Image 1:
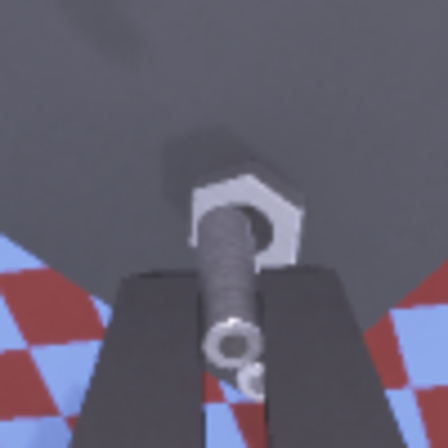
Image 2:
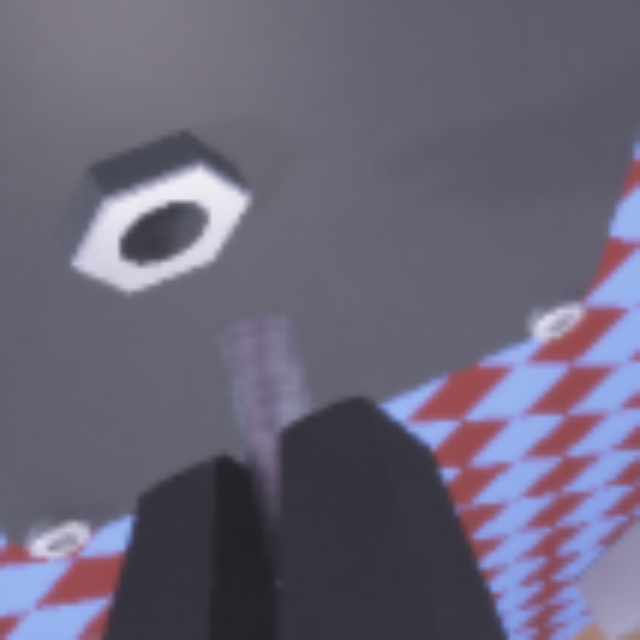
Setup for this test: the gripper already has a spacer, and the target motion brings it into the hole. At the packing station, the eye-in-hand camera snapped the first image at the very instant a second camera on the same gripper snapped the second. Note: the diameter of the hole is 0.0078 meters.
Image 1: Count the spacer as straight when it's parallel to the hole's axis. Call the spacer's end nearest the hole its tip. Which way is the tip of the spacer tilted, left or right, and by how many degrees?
Left, 15 degrees
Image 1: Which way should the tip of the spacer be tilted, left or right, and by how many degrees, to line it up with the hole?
Right, 15 degrees
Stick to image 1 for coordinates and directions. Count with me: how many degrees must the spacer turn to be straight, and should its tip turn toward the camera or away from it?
6 degrees, toward the camera.
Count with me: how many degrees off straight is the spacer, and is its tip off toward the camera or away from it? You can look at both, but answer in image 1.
6 degrees, away from the camera.
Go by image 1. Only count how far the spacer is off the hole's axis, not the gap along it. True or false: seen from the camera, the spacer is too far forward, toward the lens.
True
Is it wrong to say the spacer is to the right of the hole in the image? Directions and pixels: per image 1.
Yes
